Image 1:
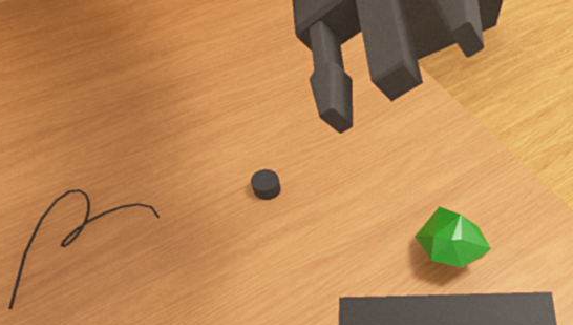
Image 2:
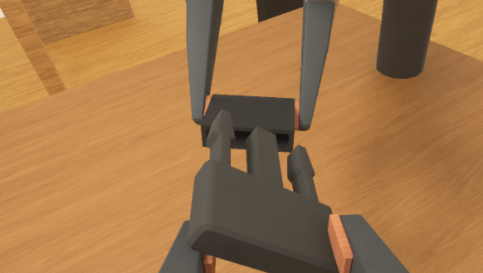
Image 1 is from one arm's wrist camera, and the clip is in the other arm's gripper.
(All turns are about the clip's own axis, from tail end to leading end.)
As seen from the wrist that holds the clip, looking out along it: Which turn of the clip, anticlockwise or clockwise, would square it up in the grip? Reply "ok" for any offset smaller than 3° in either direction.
Anticlockwise

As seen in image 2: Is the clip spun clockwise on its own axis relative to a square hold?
Yes

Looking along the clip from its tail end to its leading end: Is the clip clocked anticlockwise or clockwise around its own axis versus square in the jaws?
Clockwise

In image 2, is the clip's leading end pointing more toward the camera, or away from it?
Away
